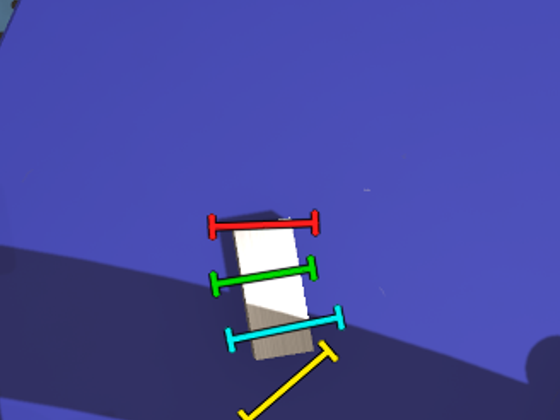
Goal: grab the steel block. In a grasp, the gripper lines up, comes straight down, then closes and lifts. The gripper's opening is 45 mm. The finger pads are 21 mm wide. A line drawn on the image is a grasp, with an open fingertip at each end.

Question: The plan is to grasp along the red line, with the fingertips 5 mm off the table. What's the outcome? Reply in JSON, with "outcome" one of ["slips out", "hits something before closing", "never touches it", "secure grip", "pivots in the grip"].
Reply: {"outcome": "secure grip"}
